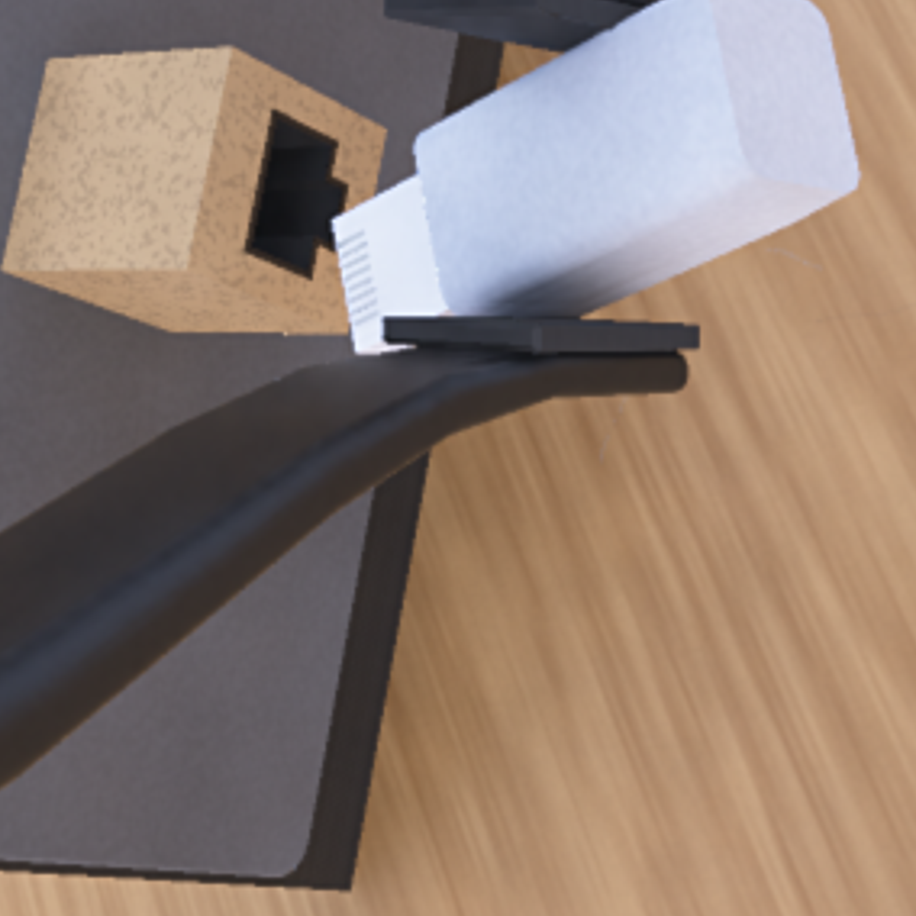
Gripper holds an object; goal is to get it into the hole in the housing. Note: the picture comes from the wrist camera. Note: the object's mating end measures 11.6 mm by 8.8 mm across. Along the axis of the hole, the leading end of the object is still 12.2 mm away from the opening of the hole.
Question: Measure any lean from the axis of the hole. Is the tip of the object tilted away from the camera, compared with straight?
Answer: Yes
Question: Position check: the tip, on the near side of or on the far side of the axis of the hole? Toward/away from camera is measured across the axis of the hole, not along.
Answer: near side
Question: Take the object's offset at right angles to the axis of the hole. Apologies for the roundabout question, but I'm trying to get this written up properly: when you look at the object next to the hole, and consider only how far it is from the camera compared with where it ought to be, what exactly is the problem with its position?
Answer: It's too close to the camera
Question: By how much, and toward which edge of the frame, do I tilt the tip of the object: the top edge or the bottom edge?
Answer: 18° toward the top edge
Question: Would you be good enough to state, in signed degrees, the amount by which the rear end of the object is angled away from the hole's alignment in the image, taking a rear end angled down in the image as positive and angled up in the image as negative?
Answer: -18°
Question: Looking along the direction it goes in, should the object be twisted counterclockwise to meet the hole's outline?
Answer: No.
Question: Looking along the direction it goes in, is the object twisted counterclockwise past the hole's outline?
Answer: Yes.
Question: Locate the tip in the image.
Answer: [375, 289]
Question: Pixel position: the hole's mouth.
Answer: [292, 195]
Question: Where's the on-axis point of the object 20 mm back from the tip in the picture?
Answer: [531, 212]
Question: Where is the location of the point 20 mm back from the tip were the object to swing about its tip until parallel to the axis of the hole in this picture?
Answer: [565, 289]
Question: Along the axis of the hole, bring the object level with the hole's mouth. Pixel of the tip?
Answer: [267, 290]
